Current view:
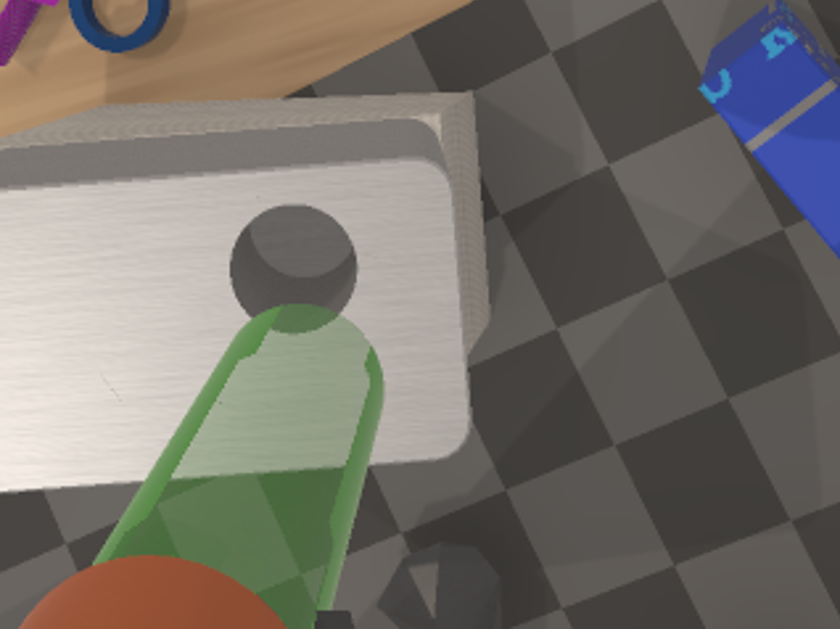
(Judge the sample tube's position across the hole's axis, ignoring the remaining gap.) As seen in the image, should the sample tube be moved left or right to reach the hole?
Left
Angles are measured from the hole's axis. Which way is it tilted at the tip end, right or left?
right
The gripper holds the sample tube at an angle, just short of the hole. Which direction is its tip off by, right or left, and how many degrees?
Right, 6 degrees
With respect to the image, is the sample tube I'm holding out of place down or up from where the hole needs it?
up
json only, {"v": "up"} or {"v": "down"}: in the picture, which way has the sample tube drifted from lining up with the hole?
{"v": "up"}
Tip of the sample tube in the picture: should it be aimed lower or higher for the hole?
lower
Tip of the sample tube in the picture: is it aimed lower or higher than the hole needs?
higher
